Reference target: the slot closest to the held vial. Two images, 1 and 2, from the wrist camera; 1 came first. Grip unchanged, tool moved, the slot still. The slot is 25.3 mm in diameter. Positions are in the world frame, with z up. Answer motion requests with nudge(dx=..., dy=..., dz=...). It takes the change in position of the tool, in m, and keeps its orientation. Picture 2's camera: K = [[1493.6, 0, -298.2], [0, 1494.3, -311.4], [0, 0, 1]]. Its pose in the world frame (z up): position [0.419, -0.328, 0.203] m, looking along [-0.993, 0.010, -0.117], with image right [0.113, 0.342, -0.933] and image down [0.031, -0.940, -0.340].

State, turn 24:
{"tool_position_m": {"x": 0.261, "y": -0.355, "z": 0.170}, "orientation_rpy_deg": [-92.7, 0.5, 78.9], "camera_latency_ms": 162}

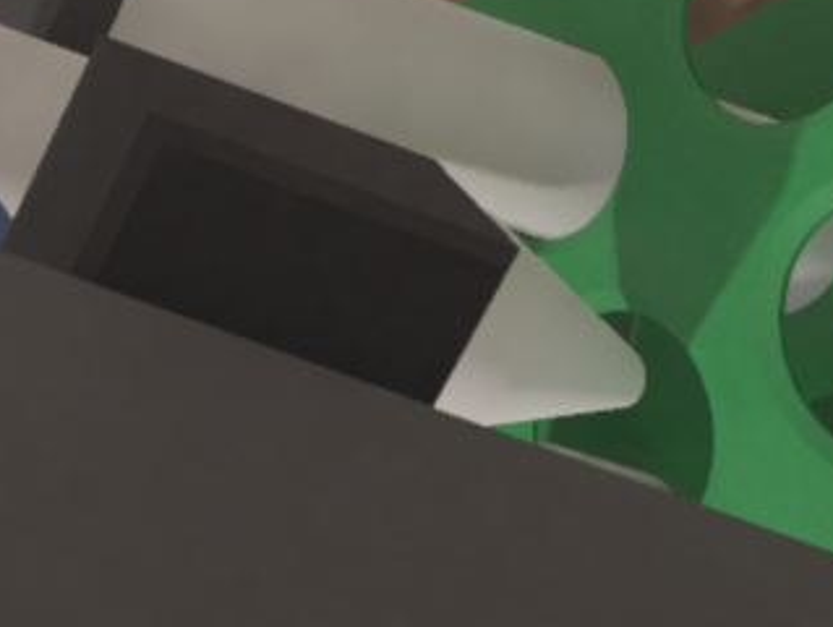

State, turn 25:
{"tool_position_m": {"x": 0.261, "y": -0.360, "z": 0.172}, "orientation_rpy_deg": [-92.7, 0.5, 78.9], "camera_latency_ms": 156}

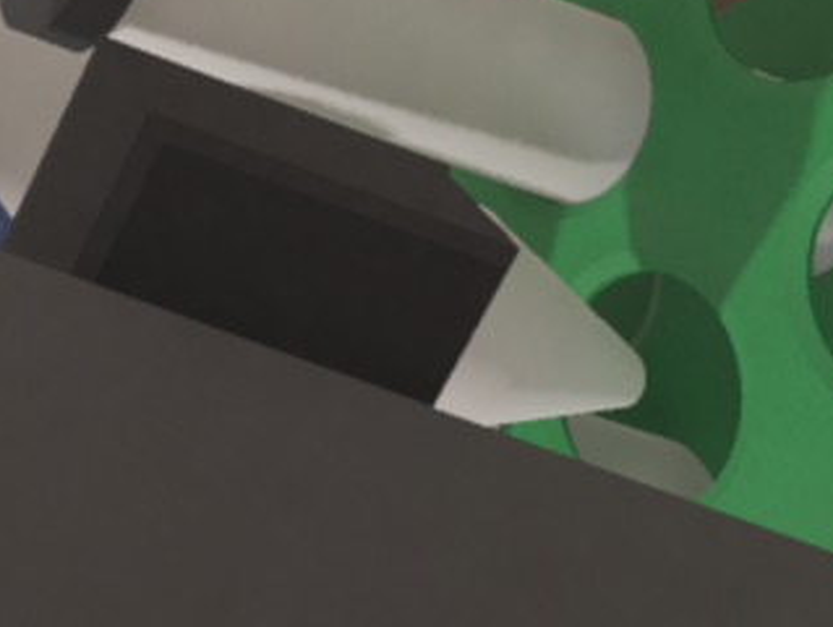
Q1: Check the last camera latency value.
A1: 156 ms

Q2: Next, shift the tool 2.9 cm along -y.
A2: nudge(dx=0.000, dy=-0.029, dz=0.000)

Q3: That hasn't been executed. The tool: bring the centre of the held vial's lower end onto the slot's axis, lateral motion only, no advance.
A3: nudge(dx=-0.002, dy=-0.001, dz=0.000)
